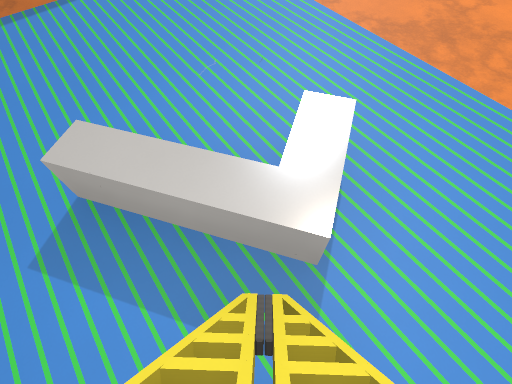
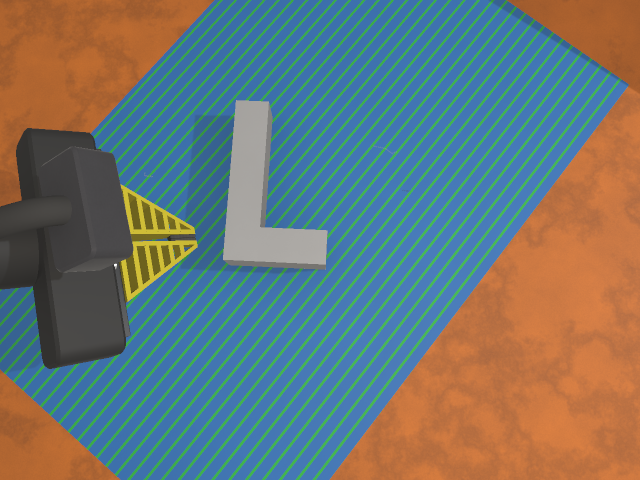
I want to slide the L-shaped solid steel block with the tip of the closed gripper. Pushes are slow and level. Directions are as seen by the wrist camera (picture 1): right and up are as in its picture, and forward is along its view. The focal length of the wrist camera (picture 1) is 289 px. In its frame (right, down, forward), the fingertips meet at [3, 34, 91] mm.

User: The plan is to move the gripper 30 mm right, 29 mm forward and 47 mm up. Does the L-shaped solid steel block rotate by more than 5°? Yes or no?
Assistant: Yes
